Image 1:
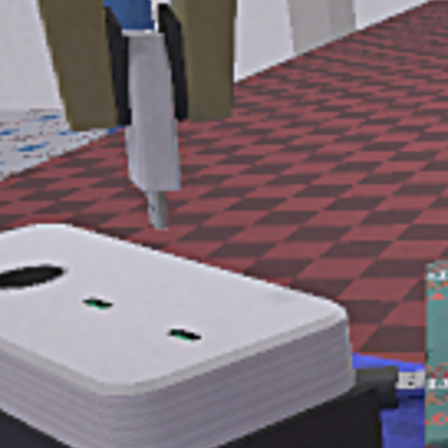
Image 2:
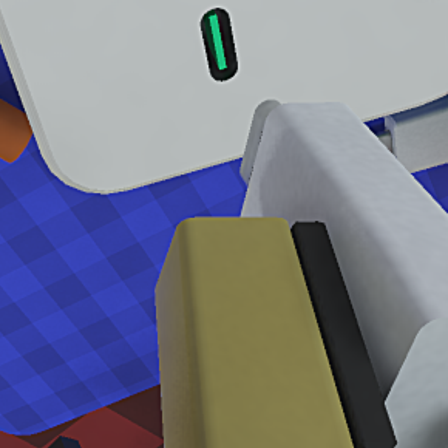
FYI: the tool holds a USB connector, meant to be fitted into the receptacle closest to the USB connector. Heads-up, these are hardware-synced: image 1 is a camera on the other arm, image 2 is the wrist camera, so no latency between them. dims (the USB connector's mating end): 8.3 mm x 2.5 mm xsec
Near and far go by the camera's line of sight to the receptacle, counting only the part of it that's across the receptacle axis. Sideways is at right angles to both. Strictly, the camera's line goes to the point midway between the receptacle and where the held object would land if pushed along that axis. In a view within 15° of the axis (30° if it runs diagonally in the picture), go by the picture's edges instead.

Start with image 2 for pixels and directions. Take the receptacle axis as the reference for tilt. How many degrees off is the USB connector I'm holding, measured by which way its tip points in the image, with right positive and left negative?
-5°
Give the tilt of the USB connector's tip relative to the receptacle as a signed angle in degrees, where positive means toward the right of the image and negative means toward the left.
-5°
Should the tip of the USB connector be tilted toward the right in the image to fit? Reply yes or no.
yes
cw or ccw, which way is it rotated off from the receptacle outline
cw
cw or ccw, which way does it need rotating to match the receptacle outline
ccw
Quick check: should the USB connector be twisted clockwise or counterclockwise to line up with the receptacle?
counterclockwise
